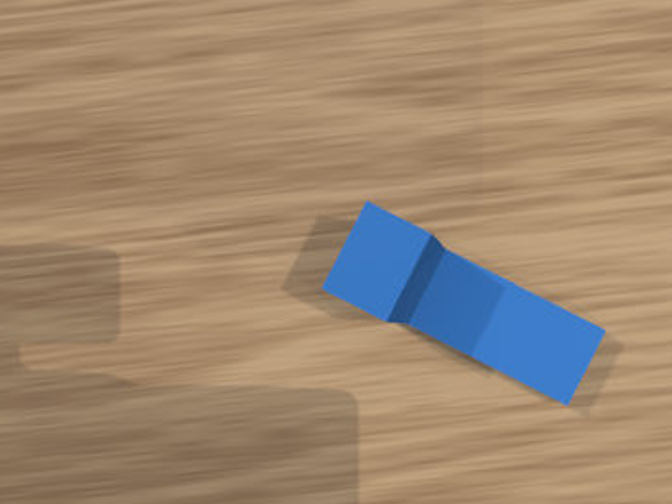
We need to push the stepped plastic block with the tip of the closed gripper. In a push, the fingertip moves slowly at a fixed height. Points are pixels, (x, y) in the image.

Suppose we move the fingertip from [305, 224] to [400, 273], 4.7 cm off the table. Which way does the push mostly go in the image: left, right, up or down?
right

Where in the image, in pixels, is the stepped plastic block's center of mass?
[445, 295]

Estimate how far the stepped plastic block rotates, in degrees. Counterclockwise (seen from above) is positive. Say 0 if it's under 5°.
0
